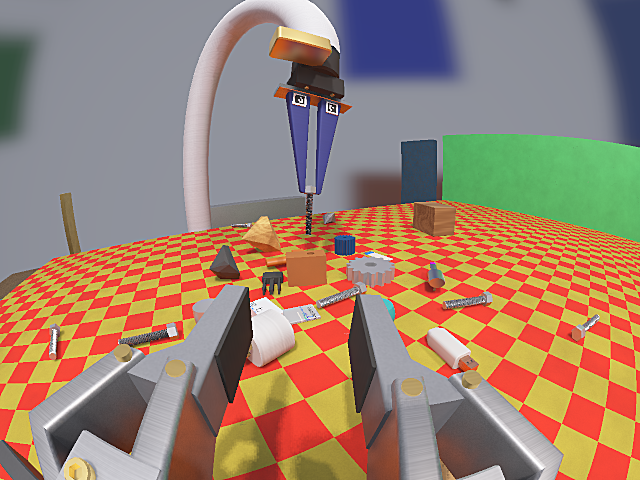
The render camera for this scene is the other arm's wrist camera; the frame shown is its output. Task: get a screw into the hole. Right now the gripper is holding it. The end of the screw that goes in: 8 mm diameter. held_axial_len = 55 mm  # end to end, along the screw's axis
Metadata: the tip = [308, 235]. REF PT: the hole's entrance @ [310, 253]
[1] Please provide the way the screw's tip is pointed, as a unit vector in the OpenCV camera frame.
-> [-0.03, 1.00, -0.01]

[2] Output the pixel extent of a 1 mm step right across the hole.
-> 0.9

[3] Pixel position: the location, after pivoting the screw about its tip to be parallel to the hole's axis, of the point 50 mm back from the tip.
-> [306, 190]

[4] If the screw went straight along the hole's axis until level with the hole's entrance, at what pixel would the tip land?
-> [309, 252]

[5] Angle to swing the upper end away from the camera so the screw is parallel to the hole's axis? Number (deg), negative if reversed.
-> -16

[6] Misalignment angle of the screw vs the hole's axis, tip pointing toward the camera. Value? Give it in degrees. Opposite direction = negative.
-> 16

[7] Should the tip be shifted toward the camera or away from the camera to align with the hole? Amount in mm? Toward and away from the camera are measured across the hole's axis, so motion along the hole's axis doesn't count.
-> Hard to tell from this view: probably between 15.0 mm toward and 0.0 mm. A closer look or another angle would help.

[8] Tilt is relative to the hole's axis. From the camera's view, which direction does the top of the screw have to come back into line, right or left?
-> Left

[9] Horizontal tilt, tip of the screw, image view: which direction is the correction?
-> Right
